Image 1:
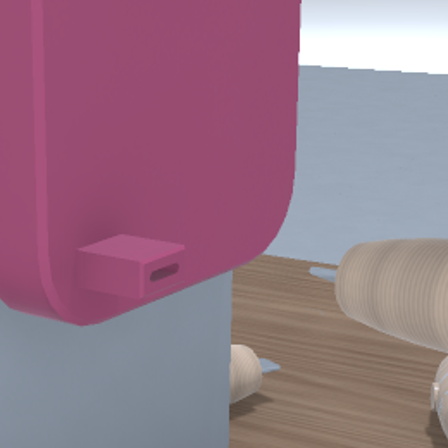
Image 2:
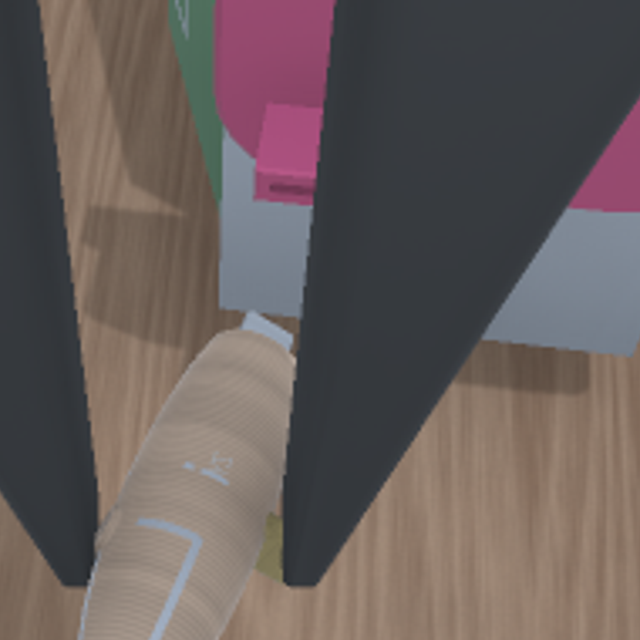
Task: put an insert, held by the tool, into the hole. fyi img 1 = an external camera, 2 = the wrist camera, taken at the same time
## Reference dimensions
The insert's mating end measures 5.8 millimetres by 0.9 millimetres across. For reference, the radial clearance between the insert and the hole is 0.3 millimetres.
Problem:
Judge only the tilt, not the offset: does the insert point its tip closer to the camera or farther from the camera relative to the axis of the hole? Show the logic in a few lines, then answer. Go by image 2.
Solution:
If it were straight, the insert would be seen about 49° from end-on
It's seen about 47° from end-on
Its rear end leans 49 - 47 = 2° closer to the camera, so its tip points farther from the camera
Answer: farther

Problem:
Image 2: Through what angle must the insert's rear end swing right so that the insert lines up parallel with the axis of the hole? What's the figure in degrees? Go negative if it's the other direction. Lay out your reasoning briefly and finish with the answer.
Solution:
Tip at [270, 325]
30 mm back along its center line: [181, 544]
If it were straight, that would be at [230, 565]
The difference has a component of 51.4 px left
At about 10.41 px/mm, that's 51.4 / 10.41 = 4.9 mm
Its rear end leans asin(4.9 / 30) = 9° that way, so its tip points right
Answer: +9

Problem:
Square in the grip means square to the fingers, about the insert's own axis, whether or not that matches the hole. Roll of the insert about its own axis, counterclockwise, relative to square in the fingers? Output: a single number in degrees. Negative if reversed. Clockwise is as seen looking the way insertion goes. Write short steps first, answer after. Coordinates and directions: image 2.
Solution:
Across its tip, its midline runs from [248, 311] to [293, 339]
Square in the fingers, that would run from [245, 319] to [296, 331]
So it's rolled about 26° clockwise
Answer: -26

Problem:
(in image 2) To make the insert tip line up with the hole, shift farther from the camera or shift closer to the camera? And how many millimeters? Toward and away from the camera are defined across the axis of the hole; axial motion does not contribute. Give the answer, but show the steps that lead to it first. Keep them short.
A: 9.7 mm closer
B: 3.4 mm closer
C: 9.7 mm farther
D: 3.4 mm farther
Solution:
Image 2: tip at [270, 325], hole at [296, 190]
Image 1: tip at [323, 274], hole at [164, 272]
Let g be the gap along the axis, d the offset away from image 2's camera, and s the offset to the right in image 2
s ≈ -0.3 mm
In image 2 it looks 13.7 mm out along the axis: 0.7 g + 0.72 d = 13.7
In image 1 it looks -3.2 mm across the axis (down is positive): 0.96 d - 0.27 s = -3.2
Solving: g = 23.1 mm, d = -3.4 mm
Answer: D

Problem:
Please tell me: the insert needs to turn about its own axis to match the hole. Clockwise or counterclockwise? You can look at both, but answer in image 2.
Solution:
counterclockwise

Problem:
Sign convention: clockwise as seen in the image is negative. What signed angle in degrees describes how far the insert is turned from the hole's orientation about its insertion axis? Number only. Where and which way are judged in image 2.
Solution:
-24
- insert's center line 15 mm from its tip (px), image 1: [429, 291]
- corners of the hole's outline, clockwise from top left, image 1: [150, 272], [178, 261], [178, 272], [150, 283]
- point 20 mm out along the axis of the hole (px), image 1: [299, 297]
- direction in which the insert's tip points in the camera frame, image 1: [-0.62, -0.20, 0.76]
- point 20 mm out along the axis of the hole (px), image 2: [273, 324]
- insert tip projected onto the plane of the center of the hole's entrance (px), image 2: [297, 167]
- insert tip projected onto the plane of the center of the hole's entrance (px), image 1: [164, 246]

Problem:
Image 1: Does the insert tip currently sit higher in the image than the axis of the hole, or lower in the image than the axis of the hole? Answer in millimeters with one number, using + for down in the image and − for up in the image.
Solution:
-3.2

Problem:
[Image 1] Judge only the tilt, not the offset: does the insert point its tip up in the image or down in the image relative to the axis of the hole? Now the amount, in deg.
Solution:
0°
